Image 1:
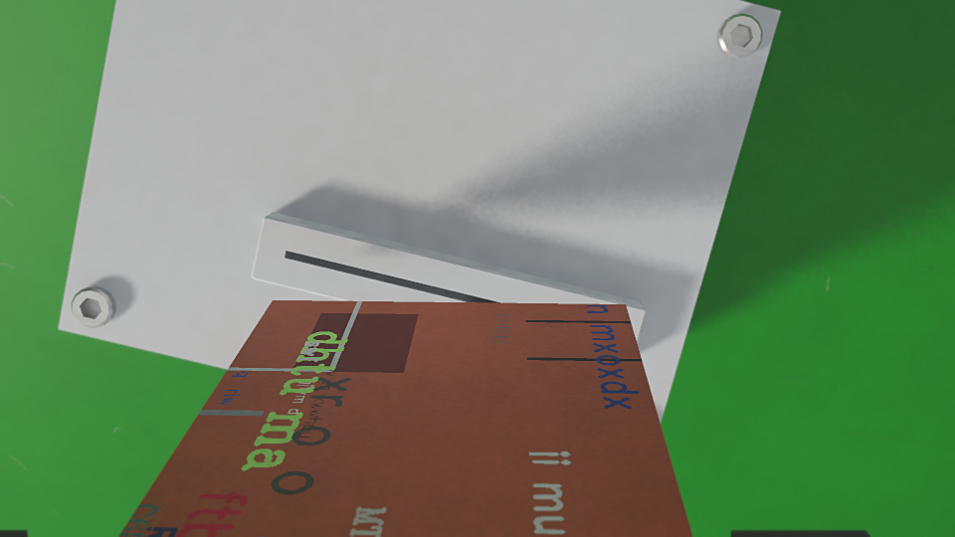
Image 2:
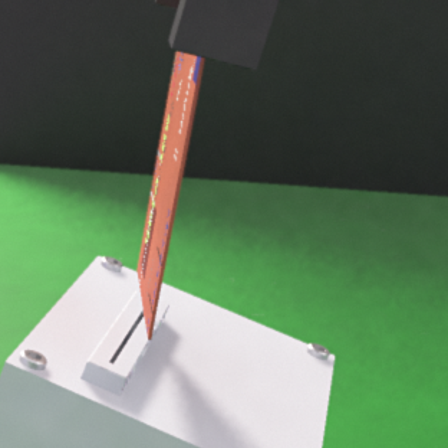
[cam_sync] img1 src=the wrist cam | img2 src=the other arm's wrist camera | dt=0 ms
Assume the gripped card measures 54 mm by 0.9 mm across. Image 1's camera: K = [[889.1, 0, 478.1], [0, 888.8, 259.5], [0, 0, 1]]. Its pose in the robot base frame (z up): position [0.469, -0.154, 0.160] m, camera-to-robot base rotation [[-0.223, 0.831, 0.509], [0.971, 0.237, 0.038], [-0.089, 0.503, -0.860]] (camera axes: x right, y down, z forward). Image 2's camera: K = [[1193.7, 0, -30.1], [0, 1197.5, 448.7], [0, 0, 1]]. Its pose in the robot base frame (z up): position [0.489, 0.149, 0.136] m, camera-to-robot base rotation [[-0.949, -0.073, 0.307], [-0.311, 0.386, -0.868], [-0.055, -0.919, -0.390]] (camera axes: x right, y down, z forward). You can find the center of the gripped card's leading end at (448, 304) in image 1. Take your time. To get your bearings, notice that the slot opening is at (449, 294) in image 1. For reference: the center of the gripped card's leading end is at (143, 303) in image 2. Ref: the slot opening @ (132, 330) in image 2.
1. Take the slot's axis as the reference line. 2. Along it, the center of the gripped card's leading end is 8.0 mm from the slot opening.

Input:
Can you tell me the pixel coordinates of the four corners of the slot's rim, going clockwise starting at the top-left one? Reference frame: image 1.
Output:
(292, 252), (606, 328), (604, 335), (290, 259)
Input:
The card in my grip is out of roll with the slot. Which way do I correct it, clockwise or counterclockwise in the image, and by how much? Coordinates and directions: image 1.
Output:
Clockwise, by 14°.
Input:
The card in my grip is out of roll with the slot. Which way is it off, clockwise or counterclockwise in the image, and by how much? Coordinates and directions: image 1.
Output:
Counterclockwise, by 14°.
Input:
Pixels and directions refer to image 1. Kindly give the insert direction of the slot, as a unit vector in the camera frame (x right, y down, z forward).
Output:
[0.00, -0.16, 0.99]
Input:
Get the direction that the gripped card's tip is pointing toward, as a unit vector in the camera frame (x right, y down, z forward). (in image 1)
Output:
[0.04, -0.35, 0.94]
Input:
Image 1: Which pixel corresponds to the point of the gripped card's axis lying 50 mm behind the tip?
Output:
(412, 502)
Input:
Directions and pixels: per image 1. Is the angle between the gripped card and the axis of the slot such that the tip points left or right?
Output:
Right
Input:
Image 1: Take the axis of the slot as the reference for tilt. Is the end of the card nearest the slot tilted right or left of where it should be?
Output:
right
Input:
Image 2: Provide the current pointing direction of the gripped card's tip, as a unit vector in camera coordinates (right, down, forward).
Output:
[-0.11, 0.89, 0.45]
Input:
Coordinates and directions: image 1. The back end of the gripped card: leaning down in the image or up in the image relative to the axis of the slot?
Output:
Down
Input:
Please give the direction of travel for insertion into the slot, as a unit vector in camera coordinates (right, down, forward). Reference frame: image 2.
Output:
[-0.30, 0.83, 0.48]
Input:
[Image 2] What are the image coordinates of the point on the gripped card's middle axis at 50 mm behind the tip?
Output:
(179, 109)
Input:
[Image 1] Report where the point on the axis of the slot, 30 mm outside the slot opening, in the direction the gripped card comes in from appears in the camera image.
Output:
(441, 340)
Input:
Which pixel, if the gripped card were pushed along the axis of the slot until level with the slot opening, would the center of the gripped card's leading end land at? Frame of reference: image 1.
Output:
(449, 294)
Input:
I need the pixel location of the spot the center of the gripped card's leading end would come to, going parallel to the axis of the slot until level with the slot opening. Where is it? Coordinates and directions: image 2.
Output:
(132, 330)
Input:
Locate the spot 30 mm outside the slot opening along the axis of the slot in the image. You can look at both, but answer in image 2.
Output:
(175, 226)
